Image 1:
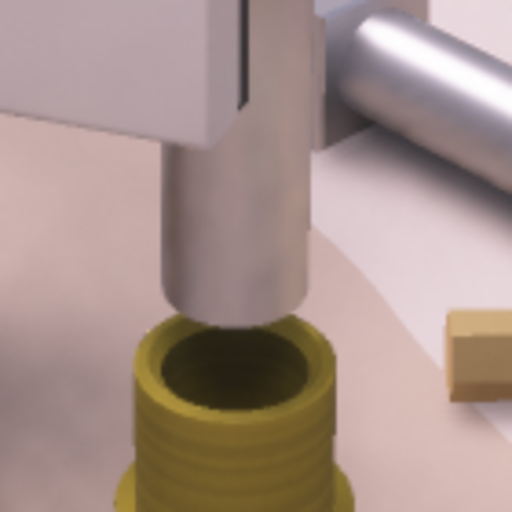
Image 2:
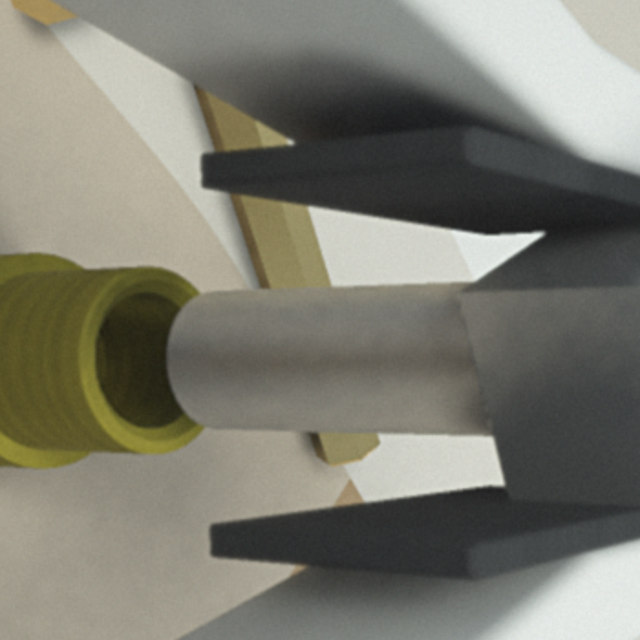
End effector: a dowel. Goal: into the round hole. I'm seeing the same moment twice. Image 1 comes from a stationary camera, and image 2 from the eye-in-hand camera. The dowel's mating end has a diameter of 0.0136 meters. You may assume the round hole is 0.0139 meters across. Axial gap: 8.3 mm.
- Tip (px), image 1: (235, 284)
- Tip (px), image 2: (219, 360)
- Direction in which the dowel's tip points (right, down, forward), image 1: [0.00, 0.89, 0.46]
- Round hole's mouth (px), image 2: (159, 360)
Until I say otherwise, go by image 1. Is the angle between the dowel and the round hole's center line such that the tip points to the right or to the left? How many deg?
0°
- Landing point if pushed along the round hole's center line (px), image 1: (234, 358)
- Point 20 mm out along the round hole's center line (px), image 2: (312, 360)
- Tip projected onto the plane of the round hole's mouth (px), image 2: (158, 360)
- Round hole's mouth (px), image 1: (235, 358)
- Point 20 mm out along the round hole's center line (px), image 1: (236, 177)
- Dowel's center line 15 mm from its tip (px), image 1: (236, 146)
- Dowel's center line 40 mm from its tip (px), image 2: (573, 358)
